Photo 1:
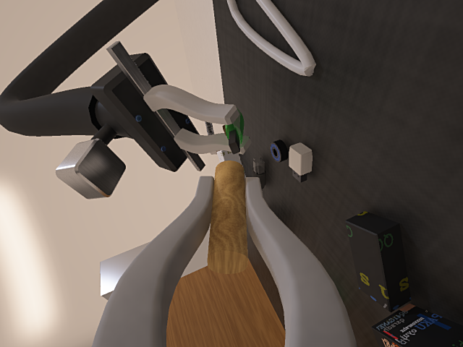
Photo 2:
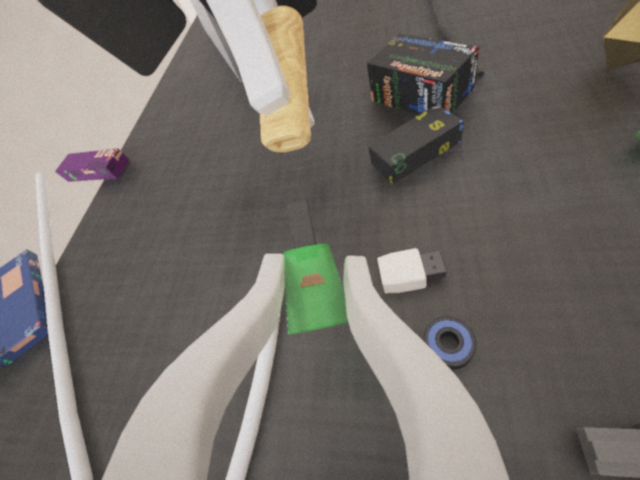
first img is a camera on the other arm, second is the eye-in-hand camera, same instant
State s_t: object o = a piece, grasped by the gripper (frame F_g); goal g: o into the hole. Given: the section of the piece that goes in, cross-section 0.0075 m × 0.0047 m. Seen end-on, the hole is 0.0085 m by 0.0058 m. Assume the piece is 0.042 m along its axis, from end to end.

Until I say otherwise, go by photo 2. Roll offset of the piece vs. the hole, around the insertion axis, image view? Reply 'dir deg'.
cw 22.5

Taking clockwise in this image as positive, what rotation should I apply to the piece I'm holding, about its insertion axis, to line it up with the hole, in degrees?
-22.5°

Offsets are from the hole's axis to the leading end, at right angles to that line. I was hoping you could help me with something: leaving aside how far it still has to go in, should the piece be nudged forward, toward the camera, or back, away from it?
forward

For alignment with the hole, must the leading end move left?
Yes

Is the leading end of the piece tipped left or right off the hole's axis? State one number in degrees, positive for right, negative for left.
-7.4

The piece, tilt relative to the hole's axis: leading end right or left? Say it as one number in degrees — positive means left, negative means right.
7.4

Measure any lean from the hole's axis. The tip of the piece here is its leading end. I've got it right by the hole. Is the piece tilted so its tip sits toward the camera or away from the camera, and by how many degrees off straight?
Tip away from the camera, 3.4°
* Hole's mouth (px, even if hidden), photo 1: (229, 172)
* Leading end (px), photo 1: (234, 148)
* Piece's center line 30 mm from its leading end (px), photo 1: (234, 126)
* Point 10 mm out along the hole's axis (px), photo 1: (229, 159)
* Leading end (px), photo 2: (296, 203)
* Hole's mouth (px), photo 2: (287, 143)
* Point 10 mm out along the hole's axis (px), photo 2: (288, 171)
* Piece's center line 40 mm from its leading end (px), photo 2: (320, 321)
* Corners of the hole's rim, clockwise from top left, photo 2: (272, 143), (294, 137), (301, 144), (280, 149)
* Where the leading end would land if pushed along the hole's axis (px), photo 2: (293, 145)
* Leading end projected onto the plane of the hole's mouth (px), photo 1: (234, 174)

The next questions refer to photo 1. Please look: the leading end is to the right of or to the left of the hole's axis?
Right

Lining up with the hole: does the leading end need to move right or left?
Left
